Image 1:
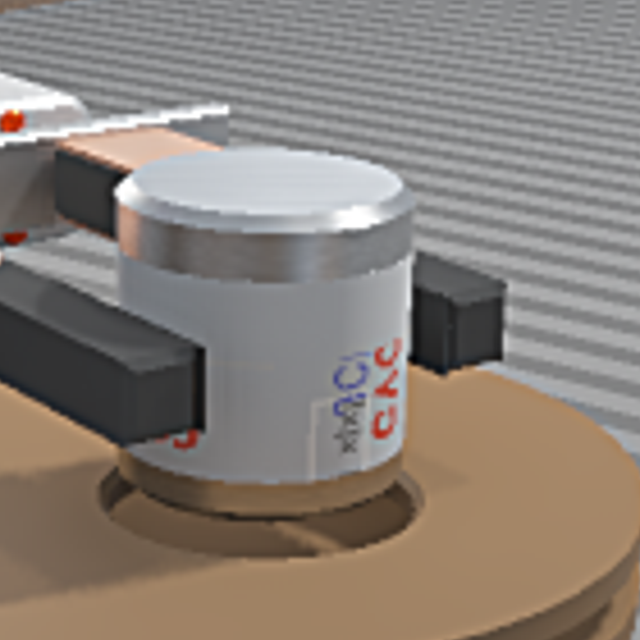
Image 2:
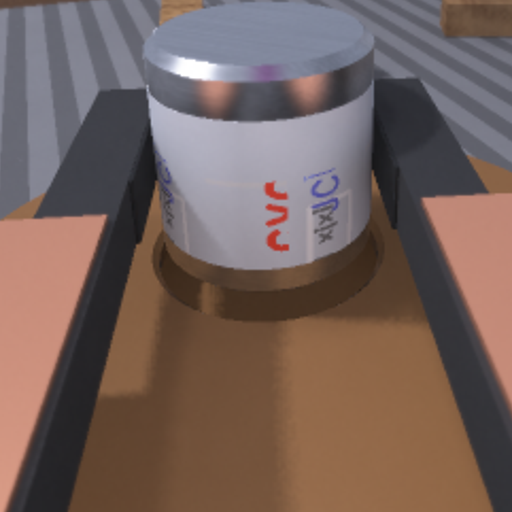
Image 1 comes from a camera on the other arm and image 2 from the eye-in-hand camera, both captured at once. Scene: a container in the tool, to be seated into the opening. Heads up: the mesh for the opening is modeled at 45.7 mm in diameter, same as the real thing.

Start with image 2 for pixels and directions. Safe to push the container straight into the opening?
Yes. It's lined up and straight, so push it straight in.
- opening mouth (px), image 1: [261, 493]
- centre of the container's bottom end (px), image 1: [258, 472]
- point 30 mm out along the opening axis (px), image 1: [265, 299]
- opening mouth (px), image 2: [269, 242]
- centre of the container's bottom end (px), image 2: [268, 232]
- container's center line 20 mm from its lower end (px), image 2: [264, 147]
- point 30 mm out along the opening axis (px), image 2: [264, 113]
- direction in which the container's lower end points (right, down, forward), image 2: [0.01, 0.92, 0.39]
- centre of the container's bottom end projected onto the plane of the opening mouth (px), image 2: [269, 245]
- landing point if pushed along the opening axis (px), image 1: [258, 491]

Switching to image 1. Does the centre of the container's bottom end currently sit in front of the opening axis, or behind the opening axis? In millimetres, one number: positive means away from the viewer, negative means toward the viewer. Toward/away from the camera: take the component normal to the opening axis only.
0.7
